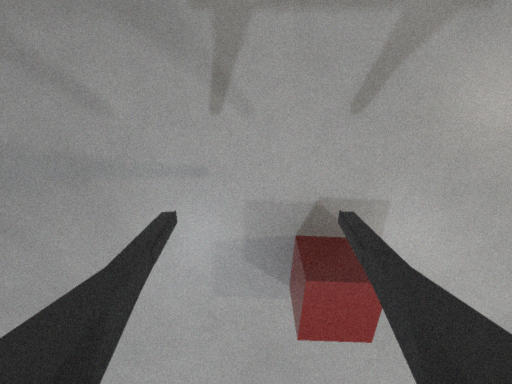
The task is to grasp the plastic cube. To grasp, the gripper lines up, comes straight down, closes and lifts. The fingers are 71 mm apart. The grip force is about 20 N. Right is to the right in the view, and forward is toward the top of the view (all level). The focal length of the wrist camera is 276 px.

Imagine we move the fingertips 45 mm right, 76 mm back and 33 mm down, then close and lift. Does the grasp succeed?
Yes.

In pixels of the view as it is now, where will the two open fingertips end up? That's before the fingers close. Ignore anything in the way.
(272, 294) and (380, 294)

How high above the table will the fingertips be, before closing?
24 mm
